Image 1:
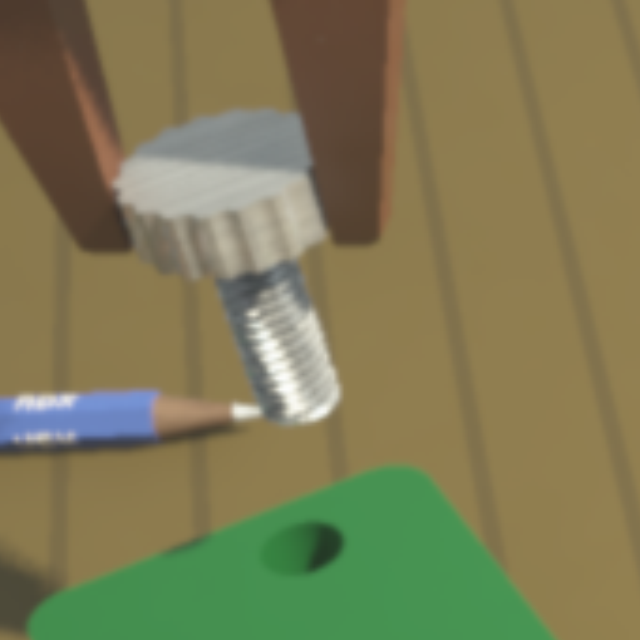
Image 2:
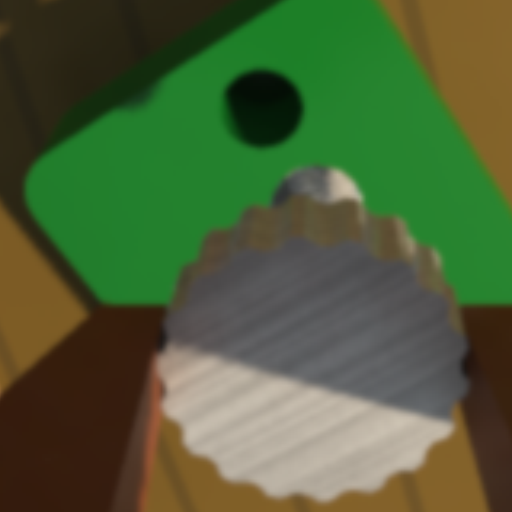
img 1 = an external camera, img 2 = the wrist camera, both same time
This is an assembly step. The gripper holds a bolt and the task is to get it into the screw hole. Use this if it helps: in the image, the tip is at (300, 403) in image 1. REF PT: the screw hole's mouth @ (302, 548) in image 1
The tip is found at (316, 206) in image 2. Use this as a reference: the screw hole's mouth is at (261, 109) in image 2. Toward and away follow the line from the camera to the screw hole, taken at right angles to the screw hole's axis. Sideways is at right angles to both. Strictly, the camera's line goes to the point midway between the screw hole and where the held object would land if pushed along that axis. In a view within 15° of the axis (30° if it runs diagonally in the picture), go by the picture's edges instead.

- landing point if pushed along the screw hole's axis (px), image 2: (309, 126)
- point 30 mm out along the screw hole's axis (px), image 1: (255, 394)
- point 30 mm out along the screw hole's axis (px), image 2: (258, 185)
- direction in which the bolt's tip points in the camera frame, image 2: [0.04, -0.25, 0.97]
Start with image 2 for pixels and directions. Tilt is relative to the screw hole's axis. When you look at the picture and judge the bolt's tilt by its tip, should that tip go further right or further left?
The tip should go further left.
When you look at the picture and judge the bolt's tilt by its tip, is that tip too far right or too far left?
The tip is too far right.
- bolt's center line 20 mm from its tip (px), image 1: (262, 289)
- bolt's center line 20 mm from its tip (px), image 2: (314, 277)
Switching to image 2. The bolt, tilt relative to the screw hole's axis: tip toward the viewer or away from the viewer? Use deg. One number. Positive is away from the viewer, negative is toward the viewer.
1
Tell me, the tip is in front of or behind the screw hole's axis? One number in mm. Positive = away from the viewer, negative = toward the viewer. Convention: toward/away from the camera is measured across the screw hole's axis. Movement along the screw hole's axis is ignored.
3.0
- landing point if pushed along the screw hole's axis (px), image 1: (345, 559)
